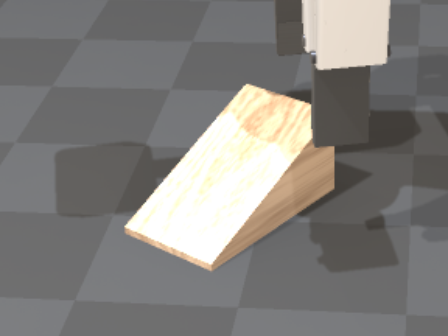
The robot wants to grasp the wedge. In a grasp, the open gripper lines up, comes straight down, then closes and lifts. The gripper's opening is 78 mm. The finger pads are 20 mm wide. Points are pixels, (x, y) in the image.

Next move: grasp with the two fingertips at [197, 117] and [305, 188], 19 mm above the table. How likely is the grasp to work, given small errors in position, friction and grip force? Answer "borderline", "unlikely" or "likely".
borderline
